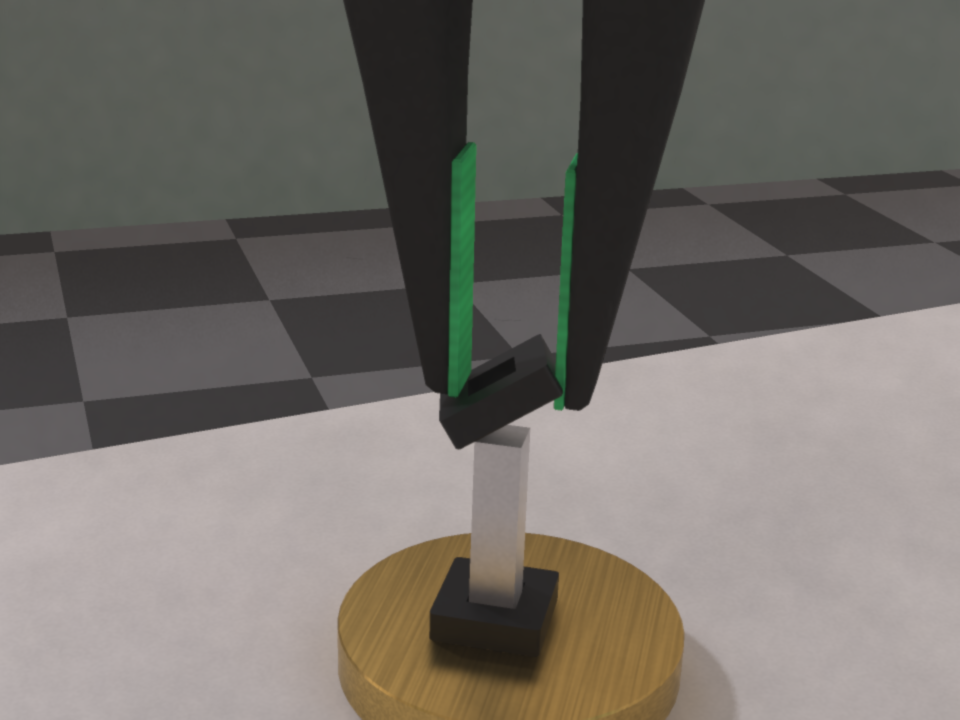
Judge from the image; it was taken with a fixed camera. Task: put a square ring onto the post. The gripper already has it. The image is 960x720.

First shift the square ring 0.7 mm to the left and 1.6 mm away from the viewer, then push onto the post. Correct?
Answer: No. Swing the square ring's top 30.8° to the right and 6.1° toward the viewer, pivoting on its lower end. Roll it 15.5° clockwise, as seen from its top. Then make that move, and slide it straight on.
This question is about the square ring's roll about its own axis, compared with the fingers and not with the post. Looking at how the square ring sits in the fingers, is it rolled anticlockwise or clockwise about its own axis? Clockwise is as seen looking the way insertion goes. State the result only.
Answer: Anticlockwise
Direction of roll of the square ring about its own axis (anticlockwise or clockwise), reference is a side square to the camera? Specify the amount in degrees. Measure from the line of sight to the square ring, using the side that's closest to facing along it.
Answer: 7.0° clockwise
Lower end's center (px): (508, 405)
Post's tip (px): (502, 434)
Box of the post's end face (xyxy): [474, 421, 530, 448]
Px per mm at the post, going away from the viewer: 2.8
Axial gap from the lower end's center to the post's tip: 6.0 mm
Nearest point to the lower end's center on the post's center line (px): (504, 400)
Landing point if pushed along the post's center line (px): (506, 439)
